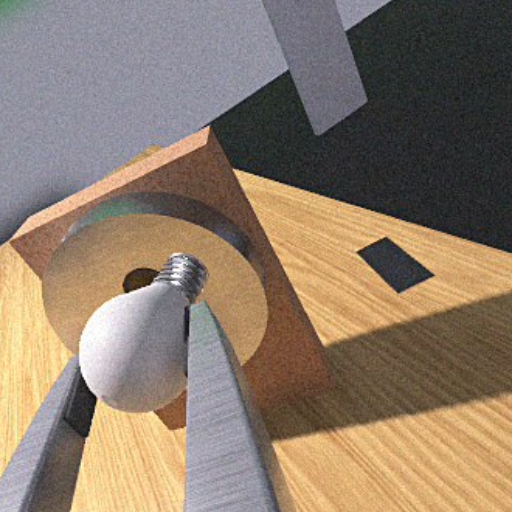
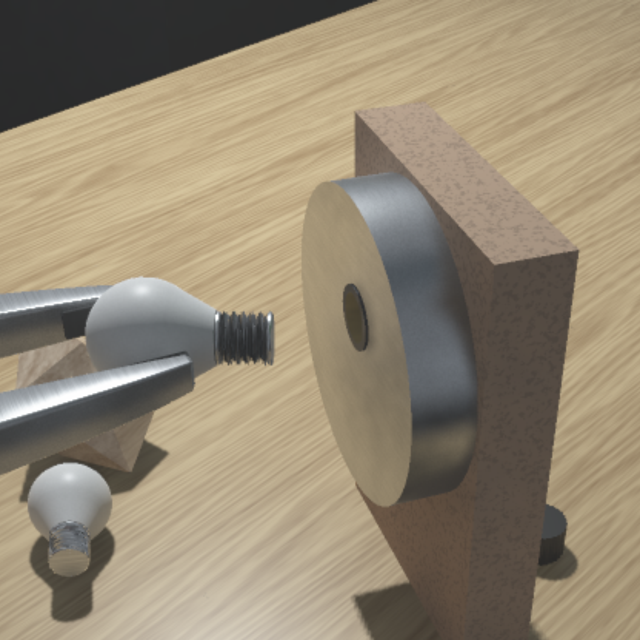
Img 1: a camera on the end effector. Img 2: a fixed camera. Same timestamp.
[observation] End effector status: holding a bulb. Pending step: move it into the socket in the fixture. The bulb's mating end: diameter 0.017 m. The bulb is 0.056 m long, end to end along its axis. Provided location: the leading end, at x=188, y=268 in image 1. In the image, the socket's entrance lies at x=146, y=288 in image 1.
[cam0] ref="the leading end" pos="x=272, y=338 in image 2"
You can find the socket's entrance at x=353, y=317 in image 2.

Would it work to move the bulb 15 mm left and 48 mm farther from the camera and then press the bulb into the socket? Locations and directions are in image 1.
Not yet. Tilt the bulb's back end 15 degrees right and 13 degrees closer to the camera, pivoting on its leading end. Then make that move, and guide it straight in.
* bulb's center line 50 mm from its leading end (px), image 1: x=120, y=382
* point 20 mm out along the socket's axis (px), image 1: x=138, y=314
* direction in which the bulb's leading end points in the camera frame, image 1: [0.40, -0.63, 0.67]
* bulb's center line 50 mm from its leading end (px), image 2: x=107, y=336
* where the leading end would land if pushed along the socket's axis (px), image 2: x=399, y=315
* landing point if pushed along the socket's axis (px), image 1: x=197, y=215
